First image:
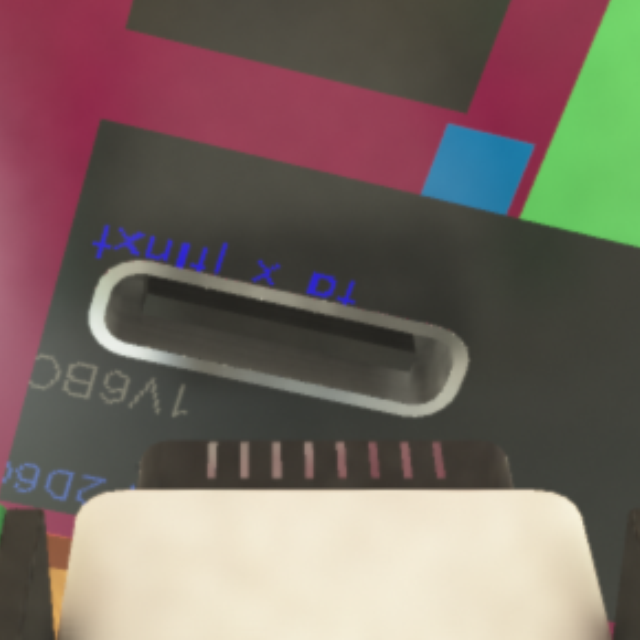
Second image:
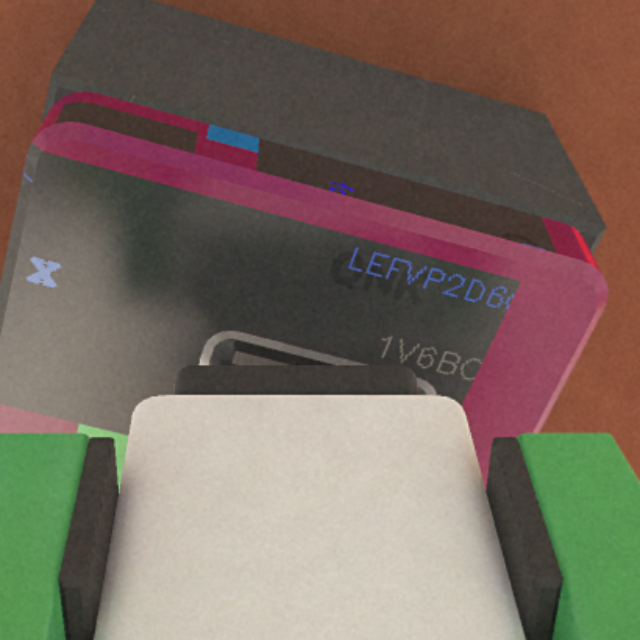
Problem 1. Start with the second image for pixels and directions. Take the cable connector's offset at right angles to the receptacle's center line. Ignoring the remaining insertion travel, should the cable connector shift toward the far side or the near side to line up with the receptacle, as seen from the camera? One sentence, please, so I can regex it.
It should shift toward the far side.
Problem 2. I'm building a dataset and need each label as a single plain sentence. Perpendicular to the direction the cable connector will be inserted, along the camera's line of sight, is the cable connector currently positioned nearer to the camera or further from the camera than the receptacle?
It is positioned nearer to the camera.
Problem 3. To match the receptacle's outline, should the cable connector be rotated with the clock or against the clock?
with
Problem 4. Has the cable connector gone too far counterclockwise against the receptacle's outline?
Yes
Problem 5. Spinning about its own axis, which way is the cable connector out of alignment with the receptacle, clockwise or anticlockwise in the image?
It's out anticlockwise.
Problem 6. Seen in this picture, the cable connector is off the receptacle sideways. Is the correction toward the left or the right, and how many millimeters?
Toward the right, 2 mm
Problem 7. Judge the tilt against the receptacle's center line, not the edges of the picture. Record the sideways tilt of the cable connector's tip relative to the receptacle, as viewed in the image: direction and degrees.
Left, 2°
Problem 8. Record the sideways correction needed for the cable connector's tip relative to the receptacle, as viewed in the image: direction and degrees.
Right, 2°
